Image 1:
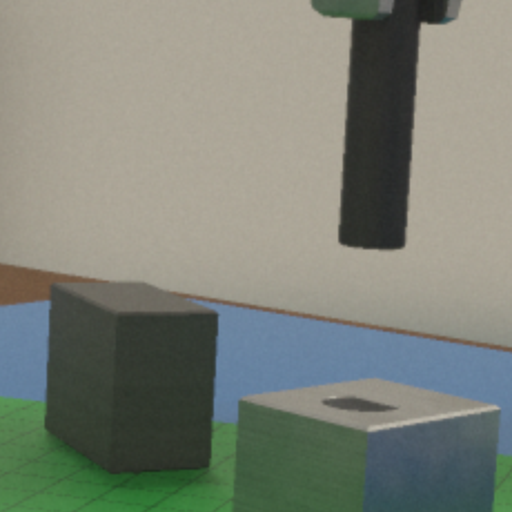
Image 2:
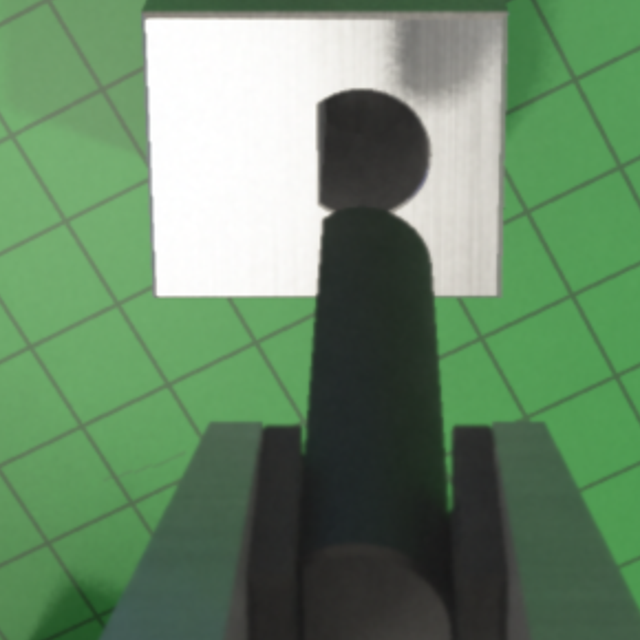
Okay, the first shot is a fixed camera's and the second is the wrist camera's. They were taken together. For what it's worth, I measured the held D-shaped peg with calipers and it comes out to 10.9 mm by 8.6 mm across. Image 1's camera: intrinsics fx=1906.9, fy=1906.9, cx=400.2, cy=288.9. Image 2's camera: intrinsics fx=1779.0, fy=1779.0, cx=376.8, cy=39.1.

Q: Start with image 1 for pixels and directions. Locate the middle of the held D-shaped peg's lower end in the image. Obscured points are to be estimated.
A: (371,245)
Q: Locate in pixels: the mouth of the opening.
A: (360,403)
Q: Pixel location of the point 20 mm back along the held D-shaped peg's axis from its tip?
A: (379,121)
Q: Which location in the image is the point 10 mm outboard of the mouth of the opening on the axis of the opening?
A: (364,342)
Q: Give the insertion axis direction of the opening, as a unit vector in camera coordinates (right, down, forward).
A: [-0.07, 0.99, 0.13]
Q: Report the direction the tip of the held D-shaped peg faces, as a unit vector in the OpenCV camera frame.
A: [-0.07, 0.99, 0.13]
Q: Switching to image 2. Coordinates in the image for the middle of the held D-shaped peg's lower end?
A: (362,269)
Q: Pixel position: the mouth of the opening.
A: (361,154)
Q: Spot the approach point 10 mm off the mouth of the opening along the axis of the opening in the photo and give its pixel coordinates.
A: (360,196)
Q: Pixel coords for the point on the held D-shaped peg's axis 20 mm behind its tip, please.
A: (360,395)
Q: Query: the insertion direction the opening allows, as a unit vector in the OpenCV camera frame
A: [0.00, -0.30, 0.95]
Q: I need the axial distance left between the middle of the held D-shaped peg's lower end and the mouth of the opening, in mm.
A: 25.9
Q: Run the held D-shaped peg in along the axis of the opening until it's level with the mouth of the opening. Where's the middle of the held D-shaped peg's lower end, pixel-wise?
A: (364,150)
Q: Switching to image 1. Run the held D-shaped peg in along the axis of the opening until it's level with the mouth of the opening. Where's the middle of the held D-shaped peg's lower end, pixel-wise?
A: (361,404)
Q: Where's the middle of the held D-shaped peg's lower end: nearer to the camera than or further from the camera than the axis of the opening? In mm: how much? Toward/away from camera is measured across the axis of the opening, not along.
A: 0.5 mm nearer
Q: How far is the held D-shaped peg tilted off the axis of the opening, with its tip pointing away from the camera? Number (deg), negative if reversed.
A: 0
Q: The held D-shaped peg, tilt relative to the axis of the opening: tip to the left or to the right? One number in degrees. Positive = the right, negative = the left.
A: 0
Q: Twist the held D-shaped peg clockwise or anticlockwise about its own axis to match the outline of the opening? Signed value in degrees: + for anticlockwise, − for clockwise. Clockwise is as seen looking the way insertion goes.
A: 0
